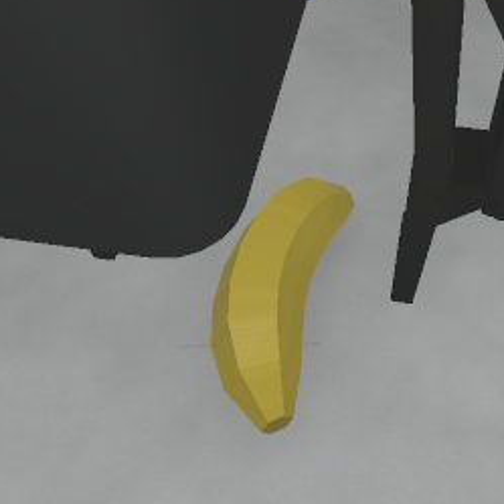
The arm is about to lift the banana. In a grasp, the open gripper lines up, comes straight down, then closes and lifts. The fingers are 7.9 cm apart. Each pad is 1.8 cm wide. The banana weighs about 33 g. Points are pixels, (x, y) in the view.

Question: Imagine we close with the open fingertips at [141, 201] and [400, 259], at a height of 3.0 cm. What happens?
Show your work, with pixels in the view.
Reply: Way in: clear.
Between the pads: nothing. They close 0.6 cm short of it.
Answer: The fingers miss it, and close on air.
